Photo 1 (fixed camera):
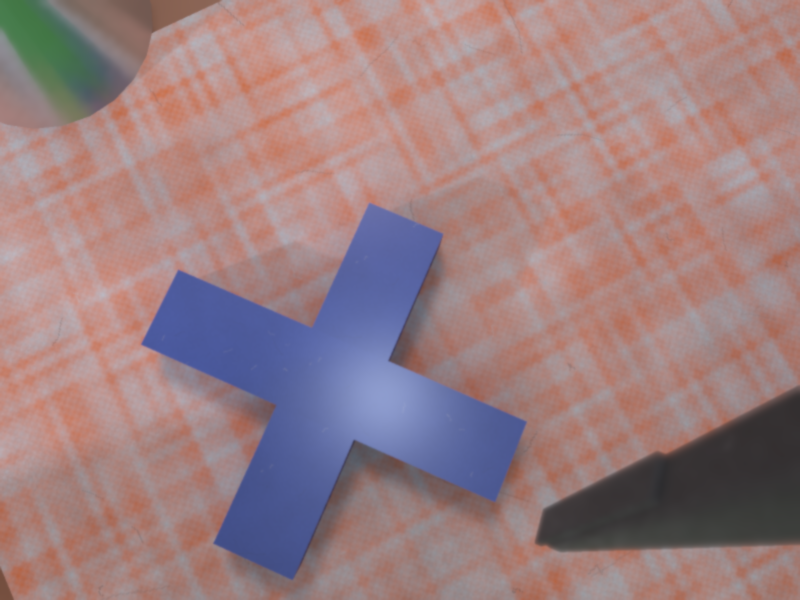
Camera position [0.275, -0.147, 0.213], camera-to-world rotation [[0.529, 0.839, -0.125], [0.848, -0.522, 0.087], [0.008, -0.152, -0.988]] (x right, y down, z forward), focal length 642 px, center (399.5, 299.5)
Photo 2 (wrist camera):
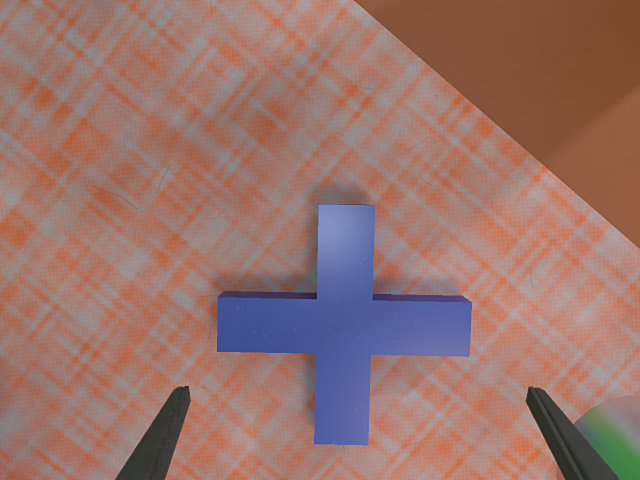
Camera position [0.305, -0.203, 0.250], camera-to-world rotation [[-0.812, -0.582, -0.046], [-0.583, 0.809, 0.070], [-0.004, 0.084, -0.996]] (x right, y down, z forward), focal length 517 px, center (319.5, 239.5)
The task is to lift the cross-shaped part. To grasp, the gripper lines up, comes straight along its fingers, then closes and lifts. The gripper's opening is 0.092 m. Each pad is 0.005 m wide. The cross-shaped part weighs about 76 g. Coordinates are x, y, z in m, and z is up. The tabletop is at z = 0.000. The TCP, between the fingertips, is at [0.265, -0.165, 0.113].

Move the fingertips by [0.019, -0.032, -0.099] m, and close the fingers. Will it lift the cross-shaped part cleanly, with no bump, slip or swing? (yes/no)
yes

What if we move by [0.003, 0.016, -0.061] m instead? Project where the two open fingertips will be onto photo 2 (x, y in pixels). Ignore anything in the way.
[199, 360] and [433, 360]

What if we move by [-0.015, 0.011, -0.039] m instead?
[235, 398] and [497, 398]
